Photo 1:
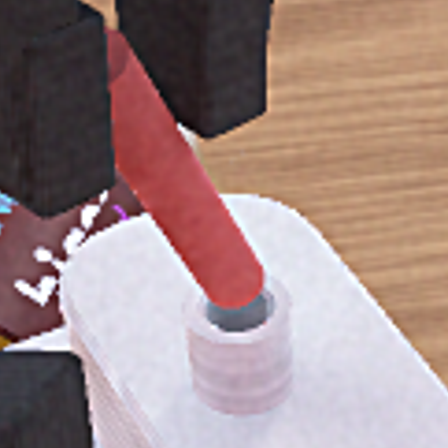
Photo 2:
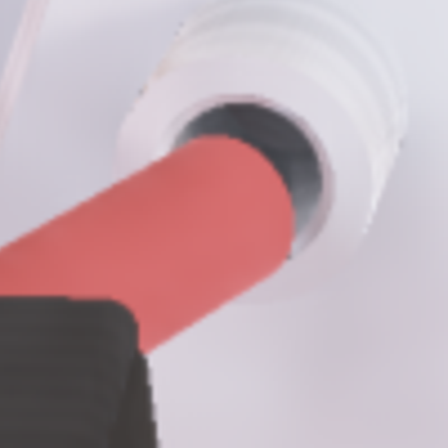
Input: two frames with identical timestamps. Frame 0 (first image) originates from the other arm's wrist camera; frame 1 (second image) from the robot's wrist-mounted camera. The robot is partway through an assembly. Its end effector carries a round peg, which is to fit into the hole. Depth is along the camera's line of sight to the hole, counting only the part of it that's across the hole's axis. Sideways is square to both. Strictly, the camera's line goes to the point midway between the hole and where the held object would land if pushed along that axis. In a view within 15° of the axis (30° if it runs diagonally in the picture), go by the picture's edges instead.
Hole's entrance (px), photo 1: (237, 305)
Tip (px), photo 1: (234, 280)
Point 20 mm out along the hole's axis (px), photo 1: (223, 165)
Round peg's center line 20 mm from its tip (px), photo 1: (170, 181)
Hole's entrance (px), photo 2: (242, 182)
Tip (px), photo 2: (227, 210)
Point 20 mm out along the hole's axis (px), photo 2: (158, 347)
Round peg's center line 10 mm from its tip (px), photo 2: (105, 283)
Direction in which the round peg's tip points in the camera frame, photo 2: [0.50, -0.40, 0.77]
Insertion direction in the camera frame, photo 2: [0.15, -0.44, 0.88]
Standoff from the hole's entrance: 0.0038 m
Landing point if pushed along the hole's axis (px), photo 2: (242, 181)
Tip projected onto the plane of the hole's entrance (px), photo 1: (236, 305)
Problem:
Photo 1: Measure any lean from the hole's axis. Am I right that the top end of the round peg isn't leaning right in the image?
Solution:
Yes
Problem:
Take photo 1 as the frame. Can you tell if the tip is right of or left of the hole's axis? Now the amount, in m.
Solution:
0.0000 m
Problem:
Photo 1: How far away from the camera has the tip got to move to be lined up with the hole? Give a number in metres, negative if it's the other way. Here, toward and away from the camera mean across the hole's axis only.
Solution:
0.0000
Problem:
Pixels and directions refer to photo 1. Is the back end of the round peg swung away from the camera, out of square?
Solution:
No
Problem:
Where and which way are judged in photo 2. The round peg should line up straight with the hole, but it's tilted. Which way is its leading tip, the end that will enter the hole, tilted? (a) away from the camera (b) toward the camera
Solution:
b
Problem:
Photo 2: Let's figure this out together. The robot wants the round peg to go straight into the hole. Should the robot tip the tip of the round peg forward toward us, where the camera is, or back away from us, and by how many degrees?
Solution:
Back away from us, 10 degrees.
